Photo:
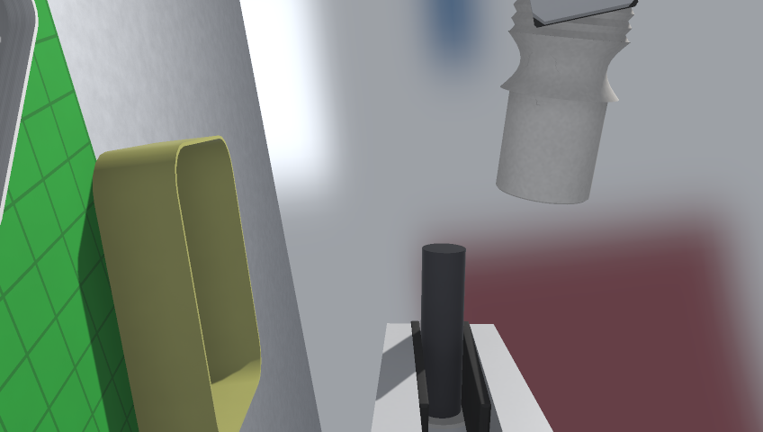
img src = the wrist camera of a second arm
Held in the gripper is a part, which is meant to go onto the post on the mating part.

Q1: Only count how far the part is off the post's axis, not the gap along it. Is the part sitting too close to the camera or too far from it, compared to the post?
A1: Too close
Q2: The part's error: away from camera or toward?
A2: Toward the camera.
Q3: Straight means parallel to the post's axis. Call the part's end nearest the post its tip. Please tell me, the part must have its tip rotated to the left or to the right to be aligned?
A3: To the right.
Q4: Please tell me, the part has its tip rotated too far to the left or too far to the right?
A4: Too far to the left.
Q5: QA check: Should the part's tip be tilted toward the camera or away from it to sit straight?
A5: The tip should be tilted 7° toward the camera.
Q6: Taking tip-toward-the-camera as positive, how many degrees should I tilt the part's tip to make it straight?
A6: 7 degrees
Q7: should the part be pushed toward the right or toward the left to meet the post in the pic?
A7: toward the left
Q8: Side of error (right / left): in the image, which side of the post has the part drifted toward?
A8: Right
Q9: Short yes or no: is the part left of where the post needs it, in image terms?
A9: No
